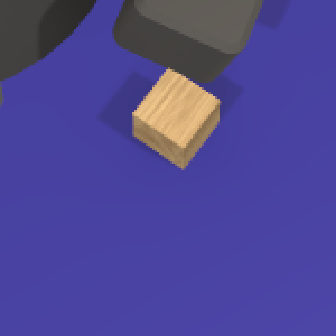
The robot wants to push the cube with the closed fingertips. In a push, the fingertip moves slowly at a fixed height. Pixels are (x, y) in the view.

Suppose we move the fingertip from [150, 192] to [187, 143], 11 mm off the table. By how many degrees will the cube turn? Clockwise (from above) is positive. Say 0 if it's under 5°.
-31
